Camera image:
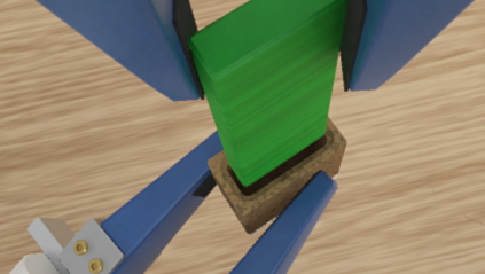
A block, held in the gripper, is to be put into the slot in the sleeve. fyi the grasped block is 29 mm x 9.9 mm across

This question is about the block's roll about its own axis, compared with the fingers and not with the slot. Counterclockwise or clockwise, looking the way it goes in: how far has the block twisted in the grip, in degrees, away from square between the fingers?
counterclockwise, 31.0 degrees
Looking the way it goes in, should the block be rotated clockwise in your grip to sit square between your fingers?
Yes
